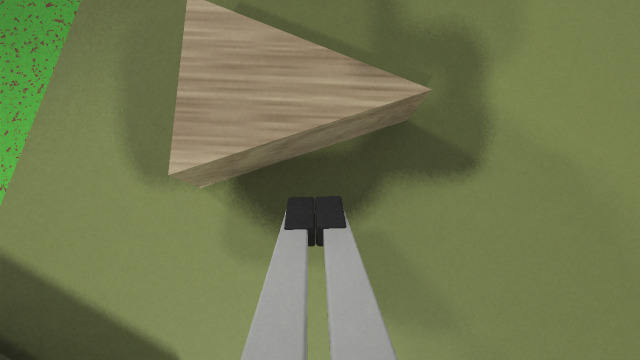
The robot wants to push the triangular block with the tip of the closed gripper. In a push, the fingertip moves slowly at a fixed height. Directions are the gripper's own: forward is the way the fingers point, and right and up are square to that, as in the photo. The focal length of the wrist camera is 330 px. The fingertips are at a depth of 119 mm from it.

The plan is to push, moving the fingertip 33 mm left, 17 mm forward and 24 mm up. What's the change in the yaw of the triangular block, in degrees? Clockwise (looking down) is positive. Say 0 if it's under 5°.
26

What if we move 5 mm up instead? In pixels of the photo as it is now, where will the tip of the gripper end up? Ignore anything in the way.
(314, 194)
